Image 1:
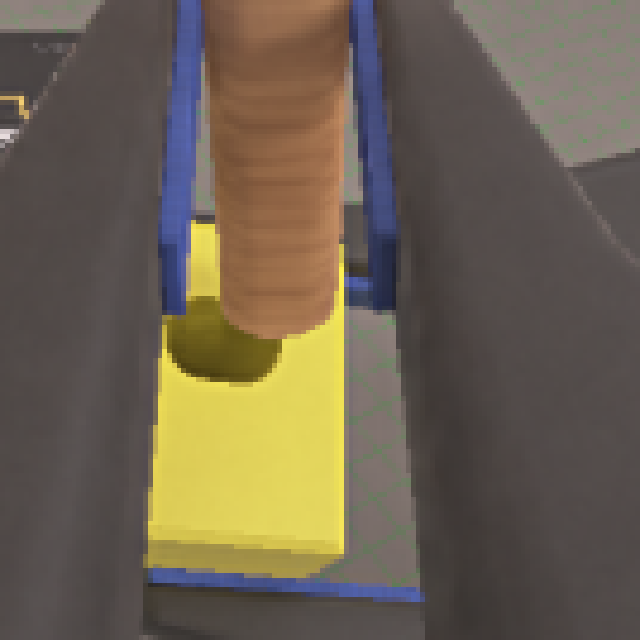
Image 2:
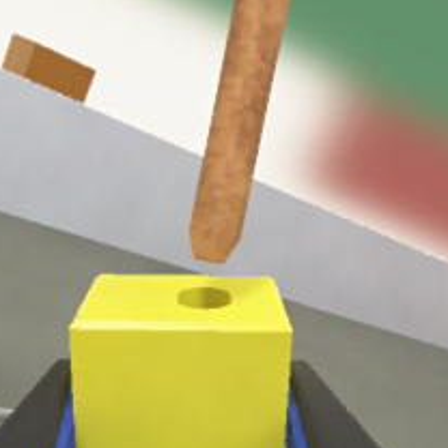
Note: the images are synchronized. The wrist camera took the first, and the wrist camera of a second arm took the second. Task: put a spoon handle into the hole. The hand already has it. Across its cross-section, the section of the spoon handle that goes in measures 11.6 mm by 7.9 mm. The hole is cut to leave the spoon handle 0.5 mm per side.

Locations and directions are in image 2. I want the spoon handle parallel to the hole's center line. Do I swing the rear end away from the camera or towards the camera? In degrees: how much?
17.7 deg towards

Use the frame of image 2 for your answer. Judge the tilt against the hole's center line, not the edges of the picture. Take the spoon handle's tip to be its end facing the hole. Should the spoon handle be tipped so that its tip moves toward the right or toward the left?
Its tip should move toward the right.

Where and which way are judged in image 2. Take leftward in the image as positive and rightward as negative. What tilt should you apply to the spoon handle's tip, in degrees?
-10.2°

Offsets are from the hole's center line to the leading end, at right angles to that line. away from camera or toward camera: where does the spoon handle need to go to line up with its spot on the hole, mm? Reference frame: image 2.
away from camera, 3.8 mm

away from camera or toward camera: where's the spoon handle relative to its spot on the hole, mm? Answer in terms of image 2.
toward camera, 3.8 mm
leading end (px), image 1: [279, 316]
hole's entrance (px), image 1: [223, 339]
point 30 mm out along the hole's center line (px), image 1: [313, 237]
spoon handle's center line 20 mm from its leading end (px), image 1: [278, 206]
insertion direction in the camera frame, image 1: [-0.28, 0.51, 0.82]
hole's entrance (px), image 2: [204, 297]
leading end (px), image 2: [209, 260]
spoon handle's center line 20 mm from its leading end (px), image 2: [235, 131]
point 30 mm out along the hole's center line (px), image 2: [208, 104]
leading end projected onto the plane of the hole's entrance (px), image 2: [208, 304]
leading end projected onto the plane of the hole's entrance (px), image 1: [259, 338]

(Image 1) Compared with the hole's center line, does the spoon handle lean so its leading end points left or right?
right

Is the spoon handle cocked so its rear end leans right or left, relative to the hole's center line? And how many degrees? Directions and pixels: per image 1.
17.0 deg left
